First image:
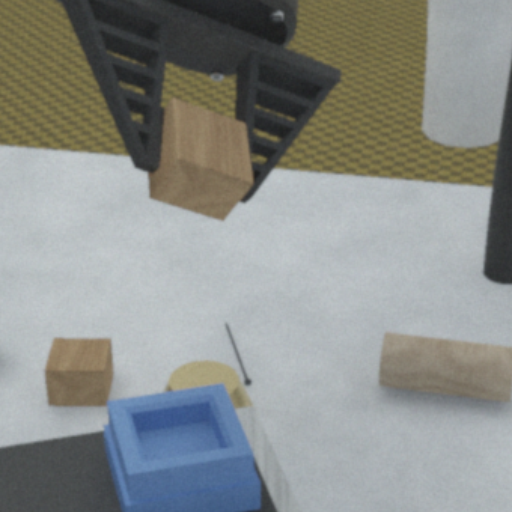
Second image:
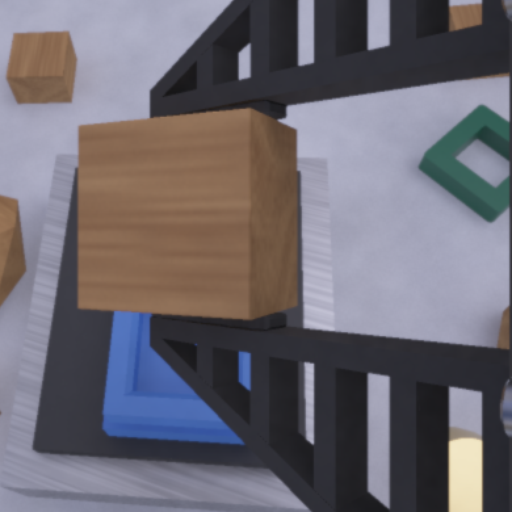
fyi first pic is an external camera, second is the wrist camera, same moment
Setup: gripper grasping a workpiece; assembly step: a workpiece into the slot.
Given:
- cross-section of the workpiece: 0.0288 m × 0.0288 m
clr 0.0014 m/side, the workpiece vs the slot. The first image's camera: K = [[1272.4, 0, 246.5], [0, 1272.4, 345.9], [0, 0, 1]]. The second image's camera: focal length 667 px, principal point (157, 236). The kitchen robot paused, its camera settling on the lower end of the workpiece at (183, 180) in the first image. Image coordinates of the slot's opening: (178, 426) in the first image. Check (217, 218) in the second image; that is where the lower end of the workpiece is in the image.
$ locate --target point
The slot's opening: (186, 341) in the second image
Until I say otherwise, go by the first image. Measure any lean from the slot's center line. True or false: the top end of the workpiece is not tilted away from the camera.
True

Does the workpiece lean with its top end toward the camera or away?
toward

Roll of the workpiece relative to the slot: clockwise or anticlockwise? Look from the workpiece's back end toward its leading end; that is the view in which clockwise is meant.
clockwise

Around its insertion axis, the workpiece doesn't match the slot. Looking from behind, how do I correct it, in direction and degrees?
Counter-clockwise by 4°

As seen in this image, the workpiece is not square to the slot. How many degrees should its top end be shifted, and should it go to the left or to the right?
29 degrees, to the left

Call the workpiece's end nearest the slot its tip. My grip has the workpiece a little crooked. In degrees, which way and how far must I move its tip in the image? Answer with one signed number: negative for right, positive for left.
-29°

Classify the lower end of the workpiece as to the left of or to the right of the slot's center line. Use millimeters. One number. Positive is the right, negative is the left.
5.9

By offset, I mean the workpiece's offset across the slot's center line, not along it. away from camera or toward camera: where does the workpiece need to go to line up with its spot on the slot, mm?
toward camera, 12.6 mm

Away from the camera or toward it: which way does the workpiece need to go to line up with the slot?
toward
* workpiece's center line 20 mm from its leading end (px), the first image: (211, 142)
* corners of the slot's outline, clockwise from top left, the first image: (130, 409), (208, 397), (227, 444), (145, 458)
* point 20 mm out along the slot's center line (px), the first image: (176, 384)
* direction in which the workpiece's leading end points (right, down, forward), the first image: [-0.50, 0.55, 0.67]
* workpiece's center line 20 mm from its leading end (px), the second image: (161, 215)
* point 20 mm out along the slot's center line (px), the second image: (182, 320)
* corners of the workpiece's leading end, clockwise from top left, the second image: (145, 141), (297, 129), (297, 305), (145, 297)
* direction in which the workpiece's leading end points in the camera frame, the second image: [0.49, 0.00, 0.87]
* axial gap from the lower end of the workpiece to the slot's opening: 98.1 mm
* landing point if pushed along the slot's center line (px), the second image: (221, 369)
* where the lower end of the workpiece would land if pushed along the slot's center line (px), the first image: (192, 406)
